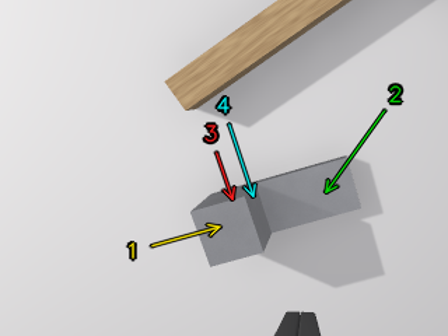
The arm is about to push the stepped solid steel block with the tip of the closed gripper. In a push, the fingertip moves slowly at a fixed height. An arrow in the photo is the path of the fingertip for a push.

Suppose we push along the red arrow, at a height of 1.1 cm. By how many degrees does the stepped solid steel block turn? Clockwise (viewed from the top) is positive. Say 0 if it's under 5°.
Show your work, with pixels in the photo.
The push goes from (216, 152) to (232, 199).
In the photo, it goes mostly down.
The center of mass is at (256, 213).
The push's line passes left of the center of mass.
Pushing down, left of the center of mass, turns it counterclockwise.
Answer: -19
